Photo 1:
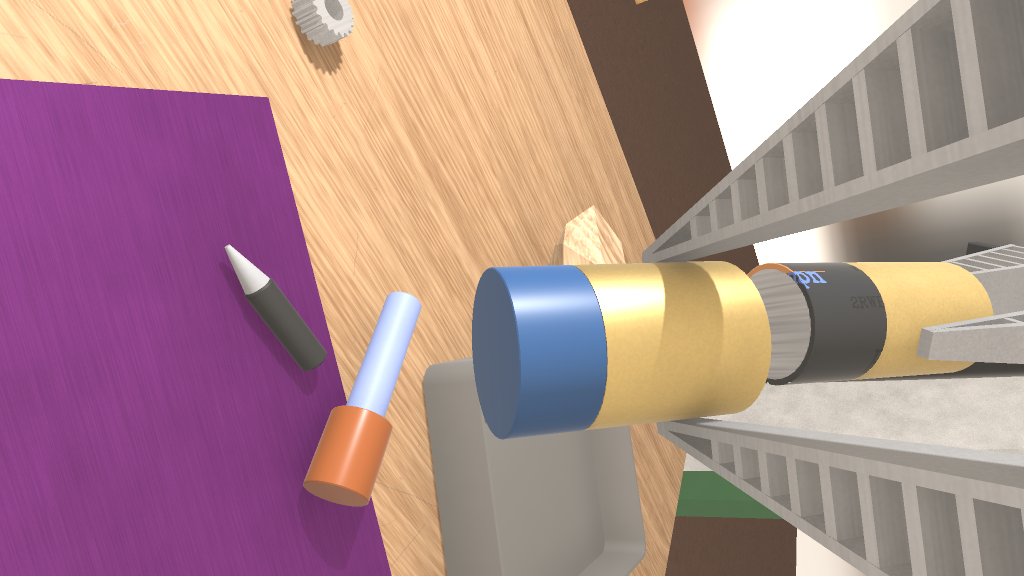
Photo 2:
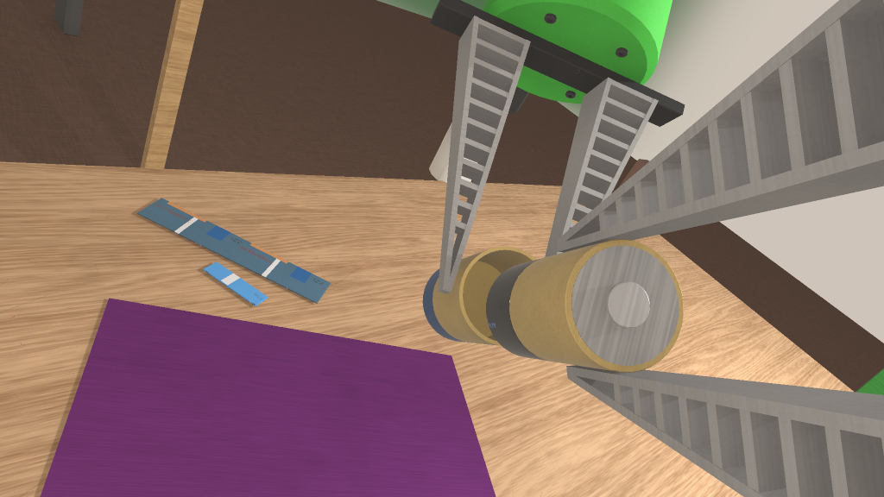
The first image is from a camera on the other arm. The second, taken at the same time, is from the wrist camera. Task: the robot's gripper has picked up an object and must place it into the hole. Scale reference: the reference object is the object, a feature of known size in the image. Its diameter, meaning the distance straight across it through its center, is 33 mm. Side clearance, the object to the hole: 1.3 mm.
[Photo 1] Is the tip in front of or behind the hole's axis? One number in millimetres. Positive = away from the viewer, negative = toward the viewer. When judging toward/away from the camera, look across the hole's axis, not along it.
5
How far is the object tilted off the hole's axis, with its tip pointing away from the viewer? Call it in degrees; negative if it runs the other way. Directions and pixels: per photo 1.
0
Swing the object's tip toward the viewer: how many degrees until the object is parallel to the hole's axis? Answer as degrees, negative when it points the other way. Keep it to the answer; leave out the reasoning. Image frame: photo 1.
0
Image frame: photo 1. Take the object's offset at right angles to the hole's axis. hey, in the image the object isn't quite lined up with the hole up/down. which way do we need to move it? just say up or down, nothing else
down
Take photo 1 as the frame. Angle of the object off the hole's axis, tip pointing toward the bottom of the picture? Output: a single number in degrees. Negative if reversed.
-1
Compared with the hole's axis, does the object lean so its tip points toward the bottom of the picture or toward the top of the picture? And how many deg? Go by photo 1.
1° up
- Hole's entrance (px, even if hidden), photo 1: (719, 336)
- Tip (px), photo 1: (769, 323)
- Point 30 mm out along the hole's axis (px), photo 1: (816, 330)
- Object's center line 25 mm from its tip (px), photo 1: (843, 321)
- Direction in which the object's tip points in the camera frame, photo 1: [-0.95, 0.02, -0.31]
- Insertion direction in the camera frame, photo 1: [-0.95, 0.04, -0.30]
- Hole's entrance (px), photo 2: (506, 295)
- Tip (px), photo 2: (530, 309)
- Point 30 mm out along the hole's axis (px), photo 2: (540, 291)
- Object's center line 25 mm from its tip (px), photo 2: (562, 308)
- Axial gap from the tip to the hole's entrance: 20 mm
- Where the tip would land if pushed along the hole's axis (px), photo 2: (509, 311)
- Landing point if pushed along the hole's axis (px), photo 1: (706, 327)
